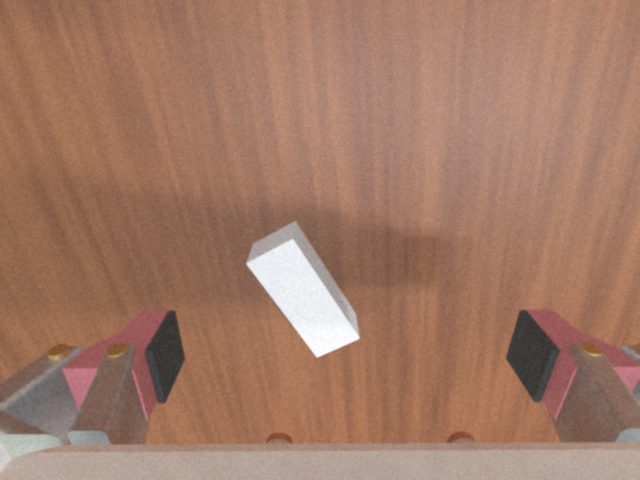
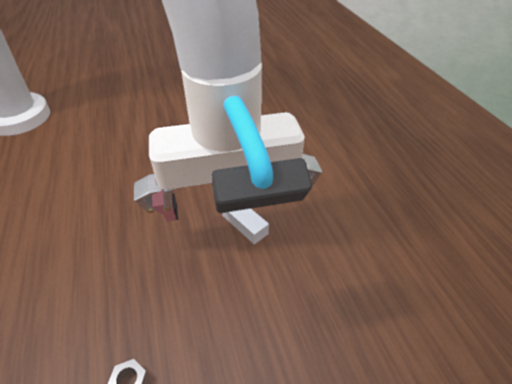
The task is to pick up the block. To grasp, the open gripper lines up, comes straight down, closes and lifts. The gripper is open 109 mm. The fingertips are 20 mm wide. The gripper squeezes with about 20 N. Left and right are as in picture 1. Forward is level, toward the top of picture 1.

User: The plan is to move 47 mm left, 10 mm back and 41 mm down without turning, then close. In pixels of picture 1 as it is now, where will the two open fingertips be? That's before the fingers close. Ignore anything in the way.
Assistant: (108, 290) and (355, 290)

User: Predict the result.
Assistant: It's held firmly, and lifts cleanly.

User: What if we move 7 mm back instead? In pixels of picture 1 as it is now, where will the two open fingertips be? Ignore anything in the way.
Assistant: (184, 351) and (506, 350)

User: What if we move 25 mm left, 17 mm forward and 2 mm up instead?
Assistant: (86, 295) and (447, 295)

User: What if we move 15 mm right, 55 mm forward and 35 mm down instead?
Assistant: (232, 144) and (542, 145)
